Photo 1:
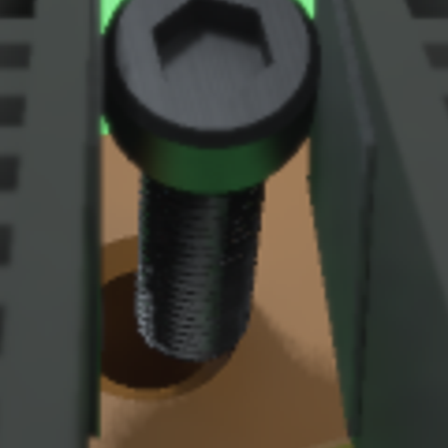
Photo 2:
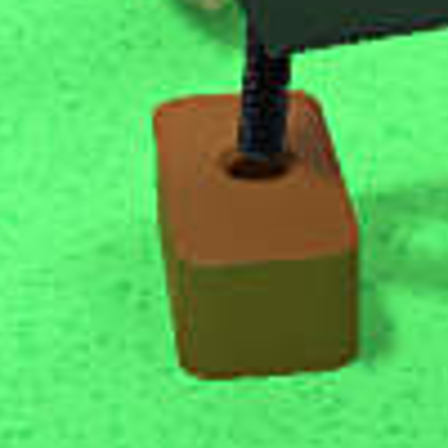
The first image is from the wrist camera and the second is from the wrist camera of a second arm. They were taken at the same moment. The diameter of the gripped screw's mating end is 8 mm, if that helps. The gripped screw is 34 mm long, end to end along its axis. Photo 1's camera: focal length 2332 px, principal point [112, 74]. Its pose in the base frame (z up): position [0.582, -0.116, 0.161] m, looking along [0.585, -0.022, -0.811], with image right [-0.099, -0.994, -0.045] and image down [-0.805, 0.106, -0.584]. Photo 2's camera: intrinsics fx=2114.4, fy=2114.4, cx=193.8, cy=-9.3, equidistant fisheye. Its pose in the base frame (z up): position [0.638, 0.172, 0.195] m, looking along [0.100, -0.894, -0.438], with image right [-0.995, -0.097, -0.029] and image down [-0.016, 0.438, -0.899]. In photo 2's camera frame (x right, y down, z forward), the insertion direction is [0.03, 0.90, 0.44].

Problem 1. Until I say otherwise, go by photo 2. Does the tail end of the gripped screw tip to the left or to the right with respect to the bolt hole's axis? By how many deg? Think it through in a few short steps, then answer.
Bottom at [260, 149]
10 mm back along its center line: [265, 94]
If it were straight, that would be at [259, 95]
The difference has a component of 5.5 px to the right
At about 6.25 px/mm, that's 5.5 / 6.25 = 0.9 mm
Its tail end leans asin(0.9 / 10) = 5° that way, so its bottom points to the left
So: right, 5°

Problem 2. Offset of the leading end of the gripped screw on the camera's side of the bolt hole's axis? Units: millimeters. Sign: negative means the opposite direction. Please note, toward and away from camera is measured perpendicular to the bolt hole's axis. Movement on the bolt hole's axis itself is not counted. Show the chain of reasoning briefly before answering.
Photo 2: bottom at [260, 149], bolt hole at [257, 161]
Photo 1: bottom at [193, 311], bolt hole at [147, 316]
Let g be the gap along the axis, d the offset away from photo 2's camera, and s the offset to the right in photo 2
s ≈ 0.6 mm
In photo 2 it looks 2.0 mm out along the axis: 0.86 g + 0.51 d = 2.0
In photo 1 it looks 3.1 mm across the axis (right is positive): 0.99 d + 0.13 s = 3.1
Solving: g = 0.5 mm, d = 3.1 mm
So: -3.1
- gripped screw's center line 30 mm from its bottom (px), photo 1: [209, 86]
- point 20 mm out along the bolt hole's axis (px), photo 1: [137, 153]
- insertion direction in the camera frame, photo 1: [0.04, 0.58, 0.81]
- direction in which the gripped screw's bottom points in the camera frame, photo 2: [-0.06, 0.91, 0.41]
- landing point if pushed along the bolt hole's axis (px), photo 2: [260, 151]
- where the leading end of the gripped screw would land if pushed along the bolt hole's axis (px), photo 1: [193, 315]

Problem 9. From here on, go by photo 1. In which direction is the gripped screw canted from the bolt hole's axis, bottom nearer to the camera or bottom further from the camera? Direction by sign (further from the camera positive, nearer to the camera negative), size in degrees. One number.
5

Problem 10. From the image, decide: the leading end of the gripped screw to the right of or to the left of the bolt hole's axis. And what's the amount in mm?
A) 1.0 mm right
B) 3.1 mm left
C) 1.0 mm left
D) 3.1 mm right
D

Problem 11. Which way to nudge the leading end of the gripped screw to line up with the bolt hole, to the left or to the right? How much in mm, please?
left, 3.1 mm
